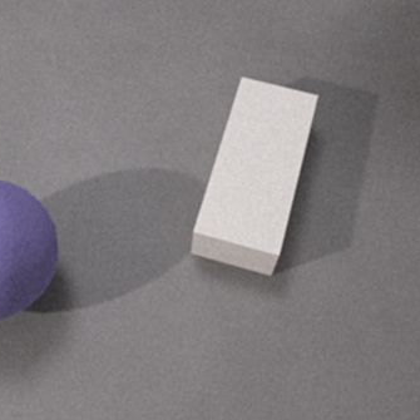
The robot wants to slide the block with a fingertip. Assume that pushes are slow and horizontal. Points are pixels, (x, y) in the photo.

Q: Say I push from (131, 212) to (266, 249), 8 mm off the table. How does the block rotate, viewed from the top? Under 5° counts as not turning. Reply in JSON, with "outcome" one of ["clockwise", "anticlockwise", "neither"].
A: {"outcome": "anticlockwise"}
